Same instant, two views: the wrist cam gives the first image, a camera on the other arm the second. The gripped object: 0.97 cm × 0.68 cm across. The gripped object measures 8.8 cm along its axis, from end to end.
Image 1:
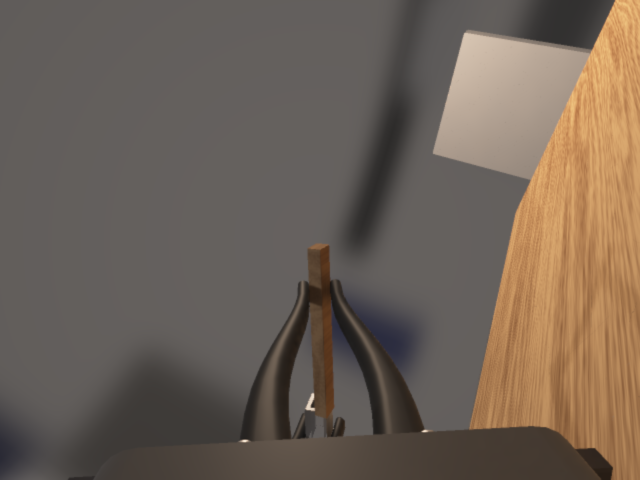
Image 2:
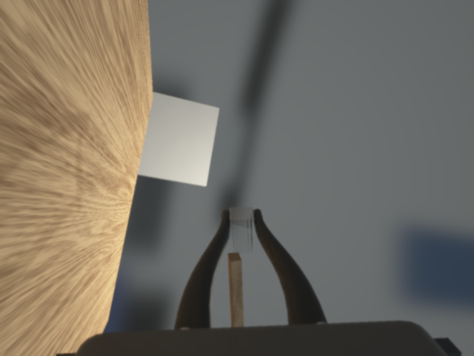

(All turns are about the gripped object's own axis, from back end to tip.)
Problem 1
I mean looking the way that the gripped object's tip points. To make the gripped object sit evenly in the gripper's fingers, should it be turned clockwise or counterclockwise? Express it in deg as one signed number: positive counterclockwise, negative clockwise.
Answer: 28.1
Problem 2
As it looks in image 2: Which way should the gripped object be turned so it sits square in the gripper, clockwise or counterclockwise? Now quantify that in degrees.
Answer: Clockwise, 28.1 deg
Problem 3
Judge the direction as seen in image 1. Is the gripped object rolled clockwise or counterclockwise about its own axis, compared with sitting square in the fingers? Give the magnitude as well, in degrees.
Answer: Clockwise, 28.1 deg
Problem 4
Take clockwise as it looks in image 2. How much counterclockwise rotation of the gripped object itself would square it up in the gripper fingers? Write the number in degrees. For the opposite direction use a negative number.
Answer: -28.1
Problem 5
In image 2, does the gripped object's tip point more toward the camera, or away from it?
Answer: Toward
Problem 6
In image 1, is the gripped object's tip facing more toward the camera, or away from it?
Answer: Away
